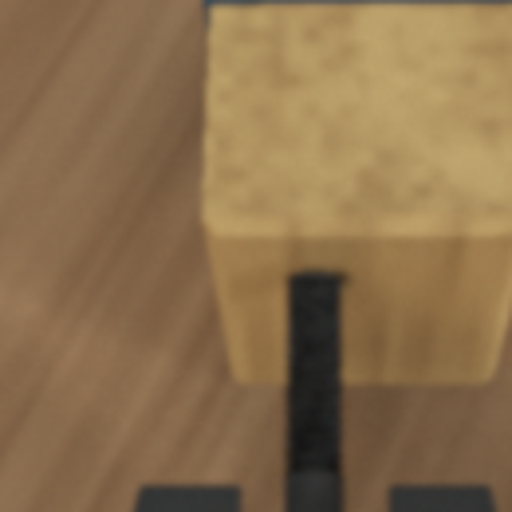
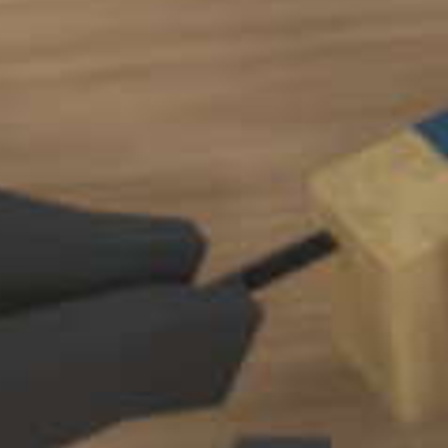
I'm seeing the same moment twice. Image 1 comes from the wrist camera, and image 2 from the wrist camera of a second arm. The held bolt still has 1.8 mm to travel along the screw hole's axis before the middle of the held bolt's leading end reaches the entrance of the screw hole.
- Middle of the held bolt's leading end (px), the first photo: (314, 280)
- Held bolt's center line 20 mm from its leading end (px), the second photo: (244, 281)

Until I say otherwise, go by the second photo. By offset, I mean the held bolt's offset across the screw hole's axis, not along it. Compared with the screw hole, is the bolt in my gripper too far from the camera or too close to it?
It's too close to the camera.

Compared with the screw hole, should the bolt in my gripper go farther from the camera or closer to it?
It should go farther from the camera.
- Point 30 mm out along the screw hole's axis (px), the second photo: (211, 317)
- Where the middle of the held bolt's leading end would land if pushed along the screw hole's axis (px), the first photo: (314, 264)
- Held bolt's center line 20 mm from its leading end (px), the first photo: (314, 472)
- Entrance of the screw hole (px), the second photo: (340, 254)
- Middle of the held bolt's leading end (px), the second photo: (330, 240)
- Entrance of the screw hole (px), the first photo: (318, 281)
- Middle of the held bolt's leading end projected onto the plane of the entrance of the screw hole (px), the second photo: (337, 236)
